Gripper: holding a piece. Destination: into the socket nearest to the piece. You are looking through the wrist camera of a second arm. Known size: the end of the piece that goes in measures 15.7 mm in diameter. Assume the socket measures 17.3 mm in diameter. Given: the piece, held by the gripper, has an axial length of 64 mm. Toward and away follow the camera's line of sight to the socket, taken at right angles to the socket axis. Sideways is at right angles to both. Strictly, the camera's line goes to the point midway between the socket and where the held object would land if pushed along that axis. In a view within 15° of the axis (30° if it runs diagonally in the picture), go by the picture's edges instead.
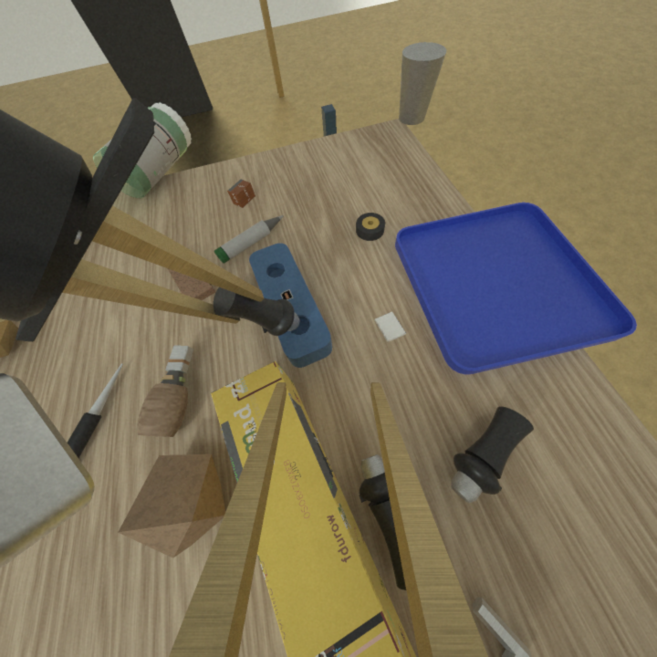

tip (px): [294, 322]
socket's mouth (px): [299, 324]
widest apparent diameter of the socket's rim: 21 px
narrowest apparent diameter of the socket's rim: 18 px
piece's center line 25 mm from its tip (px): [271, 314]
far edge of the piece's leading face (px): [292, 317]
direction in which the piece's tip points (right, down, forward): [0.57, 0.22, 0.79]
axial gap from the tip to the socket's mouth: 3.5 mm
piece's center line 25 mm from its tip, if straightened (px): [287, 307]
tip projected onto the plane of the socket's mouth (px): [294, 324]
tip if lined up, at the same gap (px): [298, 322]
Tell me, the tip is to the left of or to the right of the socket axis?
left
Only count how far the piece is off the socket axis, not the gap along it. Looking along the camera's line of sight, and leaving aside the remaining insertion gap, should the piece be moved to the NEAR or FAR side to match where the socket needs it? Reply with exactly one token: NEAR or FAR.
NEAR
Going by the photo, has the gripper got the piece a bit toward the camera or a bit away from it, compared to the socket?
A bit away from the camera, 1.6 mm.
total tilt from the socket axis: 32°
